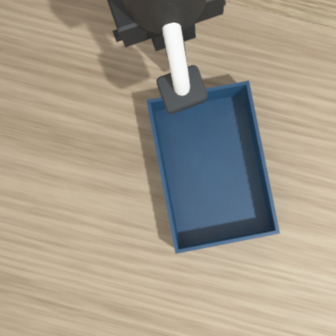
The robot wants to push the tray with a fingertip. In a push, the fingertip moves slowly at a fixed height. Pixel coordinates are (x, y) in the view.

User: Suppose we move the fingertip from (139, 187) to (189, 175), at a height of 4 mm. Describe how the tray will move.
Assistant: It slides along with almost no turn.
